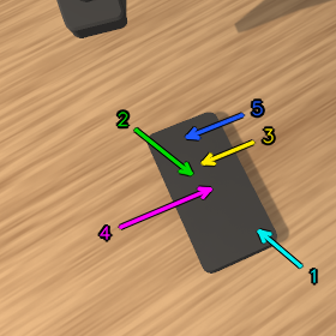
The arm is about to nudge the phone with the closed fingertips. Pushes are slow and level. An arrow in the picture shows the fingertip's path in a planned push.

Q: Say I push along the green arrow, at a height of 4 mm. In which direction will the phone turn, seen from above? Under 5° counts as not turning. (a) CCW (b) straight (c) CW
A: b
